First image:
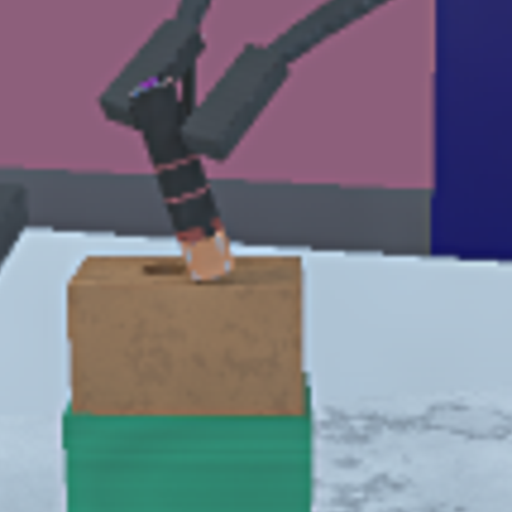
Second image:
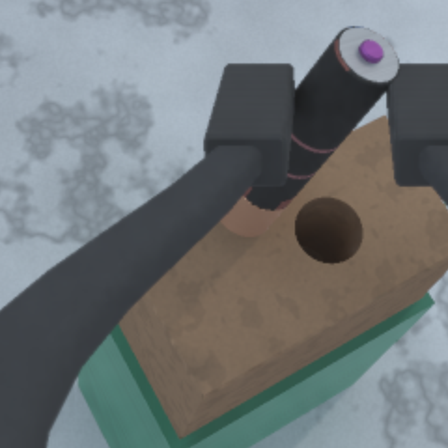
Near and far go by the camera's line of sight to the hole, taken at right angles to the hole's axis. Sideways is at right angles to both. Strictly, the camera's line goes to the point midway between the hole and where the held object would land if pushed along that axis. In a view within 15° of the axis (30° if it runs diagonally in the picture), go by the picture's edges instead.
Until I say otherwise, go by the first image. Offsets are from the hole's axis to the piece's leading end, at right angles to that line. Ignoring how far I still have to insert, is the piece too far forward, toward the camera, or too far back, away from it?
It's too far forward.
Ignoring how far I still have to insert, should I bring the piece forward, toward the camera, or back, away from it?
I should bring it back.
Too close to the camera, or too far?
Too close.
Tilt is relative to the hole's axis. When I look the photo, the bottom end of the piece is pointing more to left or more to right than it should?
right
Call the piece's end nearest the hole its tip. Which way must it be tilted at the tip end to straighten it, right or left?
left
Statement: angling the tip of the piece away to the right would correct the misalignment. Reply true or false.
false
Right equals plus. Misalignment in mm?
11 mm
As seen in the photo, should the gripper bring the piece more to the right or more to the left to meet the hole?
It should bring it more to the left.
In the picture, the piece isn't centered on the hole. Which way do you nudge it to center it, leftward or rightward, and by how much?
Leftward, 11 mm
